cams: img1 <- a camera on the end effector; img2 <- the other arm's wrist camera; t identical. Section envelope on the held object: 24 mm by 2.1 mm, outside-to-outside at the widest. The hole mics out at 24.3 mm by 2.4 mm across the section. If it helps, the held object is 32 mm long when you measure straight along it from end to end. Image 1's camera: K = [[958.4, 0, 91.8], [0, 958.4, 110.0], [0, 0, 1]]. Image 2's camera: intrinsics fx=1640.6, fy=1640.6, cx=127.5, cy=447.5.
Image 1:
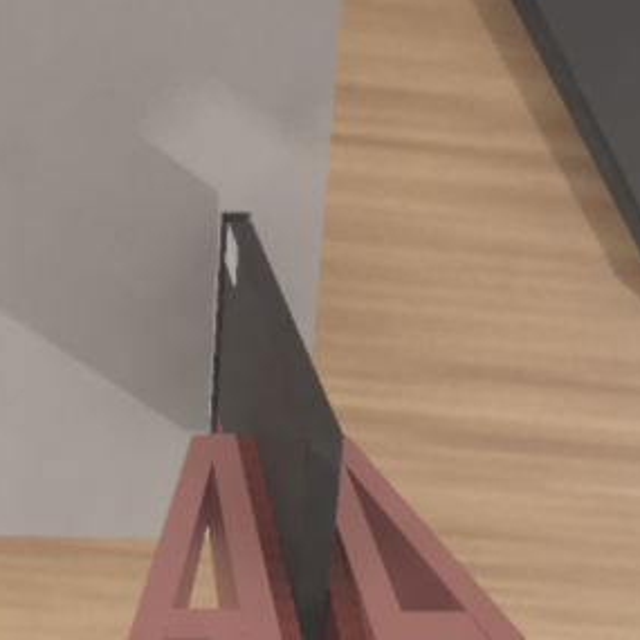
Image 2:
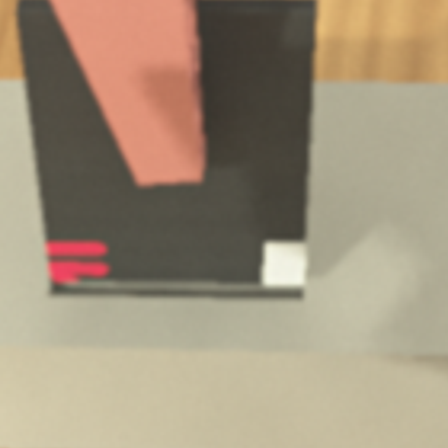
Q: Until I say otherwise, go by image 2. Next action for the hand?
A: It's lined up and straight, so slide it straight in.
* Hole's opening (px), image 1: [228, 336]
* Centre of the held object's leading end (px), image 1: [232, 344]
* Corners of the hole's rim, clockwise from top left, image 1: [221, 213], [249, 213], [234, 450], [209, 450]
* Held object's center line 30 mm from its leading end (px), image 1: [302, 591]
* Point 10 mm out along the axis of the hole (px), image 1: [244, 395]
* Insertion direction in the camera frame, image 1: [0.00, -0.26, 0.96]
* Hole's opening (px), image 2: [176, 286]
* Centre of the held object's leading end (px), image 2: [176, 276]
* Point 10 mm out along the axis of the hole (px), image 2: [174, 212]
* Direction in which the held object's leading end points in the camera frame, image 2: [0.05, 0.60, 0.80]
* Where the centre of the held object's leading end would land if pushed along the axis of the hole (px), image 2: [177, 287]
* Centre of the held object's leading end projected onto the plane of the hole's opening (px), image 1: [229, 335]
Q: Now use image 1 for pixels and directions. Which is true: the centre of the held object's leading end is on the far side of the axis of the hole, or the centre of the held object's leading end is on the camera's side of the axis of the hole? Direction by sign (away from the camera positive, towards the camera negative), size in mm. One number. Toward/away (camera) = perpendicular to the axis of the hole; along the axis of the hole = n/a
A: 0.0
